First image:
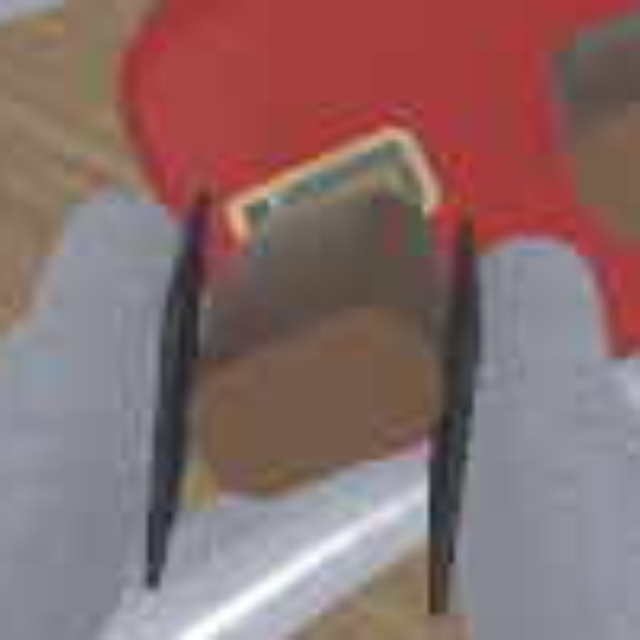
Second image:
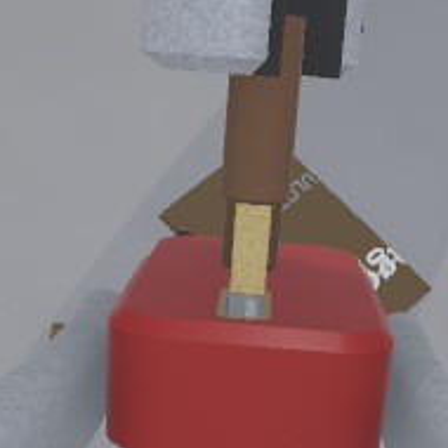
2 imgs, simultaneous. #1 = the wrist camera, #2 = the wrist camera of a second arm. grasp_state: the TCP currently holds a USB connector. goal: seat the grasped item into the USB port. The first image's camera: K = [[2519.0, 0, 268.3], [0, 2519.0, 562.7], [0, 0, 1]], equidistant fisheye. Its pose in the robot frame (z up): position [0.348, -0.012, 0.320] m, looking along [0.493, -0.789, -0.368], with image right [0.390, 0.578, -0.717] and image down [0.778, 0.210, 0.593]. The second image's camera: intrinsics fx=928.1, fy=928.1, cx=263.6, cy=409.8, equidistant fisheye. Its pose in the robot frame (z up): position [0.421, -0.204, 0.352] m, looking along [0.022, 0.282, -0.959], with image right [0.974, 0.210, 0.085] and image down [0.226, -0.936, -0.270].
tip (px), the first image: (333, 219)
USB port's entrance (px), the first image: (333, 204)
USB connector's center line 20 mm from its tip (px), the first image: (324, 313)
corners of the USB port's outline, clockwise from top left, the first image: (238, 209), (398, 137), (428, 200), (269, 270)
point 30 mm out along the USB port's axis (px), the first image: (320, 349)
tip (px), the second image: (248, 283)
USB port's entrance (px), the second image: (244, 303)
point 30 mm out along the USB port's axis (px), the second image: (262, 80)
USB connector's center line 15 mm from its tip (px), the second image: (257, 173)
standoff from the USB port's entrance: 2.8 mm
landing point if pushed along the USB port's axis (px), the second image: (246, 303)
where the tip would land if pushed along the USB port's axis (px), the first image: (334, 207)
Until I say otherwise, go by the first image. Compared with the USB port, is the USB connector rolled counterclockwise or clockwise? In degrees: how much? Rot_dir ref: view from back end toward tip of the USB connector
0°
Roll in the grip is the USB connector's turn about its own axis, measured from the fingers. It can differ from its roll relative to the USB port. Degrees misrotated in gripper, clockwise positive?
-31°
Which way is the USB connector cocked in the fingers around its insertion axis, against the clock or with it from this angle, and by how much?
Against the clock, 31°
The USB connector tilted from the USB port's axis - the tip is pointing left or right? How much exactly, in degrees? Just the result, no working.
0°
